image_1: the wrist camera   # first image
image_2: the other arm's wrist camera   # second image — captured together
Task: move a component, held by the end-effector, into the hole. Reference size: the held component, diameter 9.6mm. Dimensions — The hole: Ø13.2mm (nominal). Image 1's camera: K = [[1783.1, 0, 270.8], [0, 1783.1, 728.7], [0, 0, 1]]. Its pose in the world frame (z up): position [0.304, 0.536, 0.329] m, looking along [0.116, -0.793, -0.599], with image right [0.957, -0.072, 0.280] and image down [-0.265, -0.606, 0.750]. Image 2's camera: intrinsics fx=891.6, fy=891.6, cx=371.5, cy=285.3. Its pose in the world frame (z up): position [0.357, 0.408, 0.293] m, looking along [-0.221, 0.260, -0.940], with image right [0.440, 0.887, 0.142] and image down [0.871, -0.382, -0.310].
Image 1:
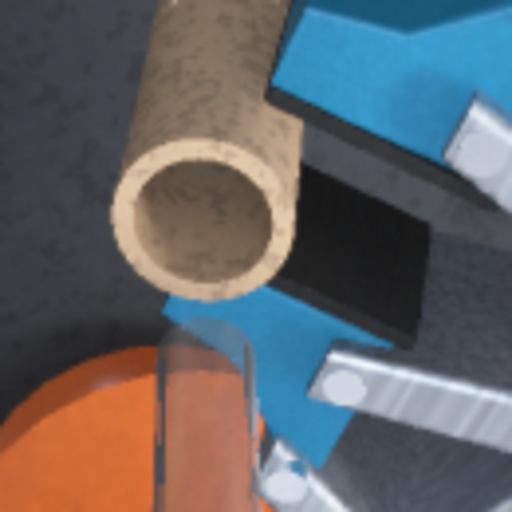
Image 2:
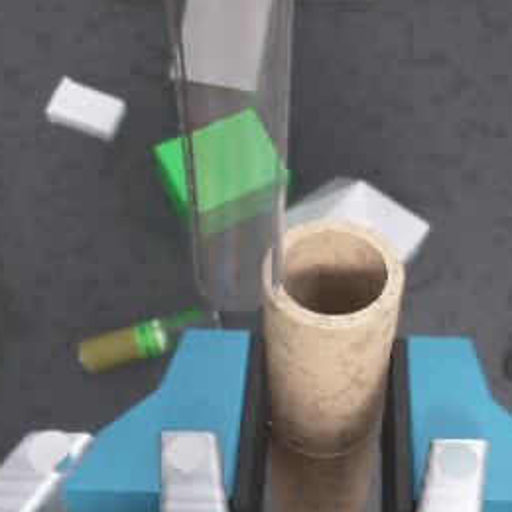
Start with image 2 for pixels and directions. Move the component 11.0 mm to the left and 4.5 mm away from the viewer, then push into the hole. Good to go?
Not yet. That move goes the wrong way. Swing the component's back end 4.7° away from the viewer, pivoting on its tip. Shift the component 11.0 mm to the right and 4.5 mm away from the viewer. Then push it straight in.
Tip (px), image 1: (206, 359)
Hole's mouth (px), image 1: (202, 222)
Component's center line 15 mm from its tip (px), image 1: (206, 457)
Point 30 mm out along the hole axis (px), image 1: (171, 419)
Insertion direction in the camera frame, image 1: [0.06, -0.73, 0.68]
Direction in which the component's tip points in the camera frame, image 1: [-0.03, -0.74, 0.68]
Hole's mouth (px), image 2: (333, 271)
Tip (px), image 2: (238, 275)
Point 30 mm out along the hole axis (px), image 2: (347, 71)
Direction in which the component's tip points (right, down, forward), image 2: [-0.11, 0.55, 0.83]
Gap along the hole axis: 4.8 mm
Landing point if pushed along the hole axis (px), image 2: (240, 301)
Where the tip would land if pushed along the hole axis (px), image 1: (210, 330)
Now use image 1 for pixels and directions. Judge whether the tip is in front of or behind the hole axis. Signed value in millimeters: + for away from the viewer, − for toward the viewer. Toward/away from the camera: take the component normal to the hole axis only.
11.7
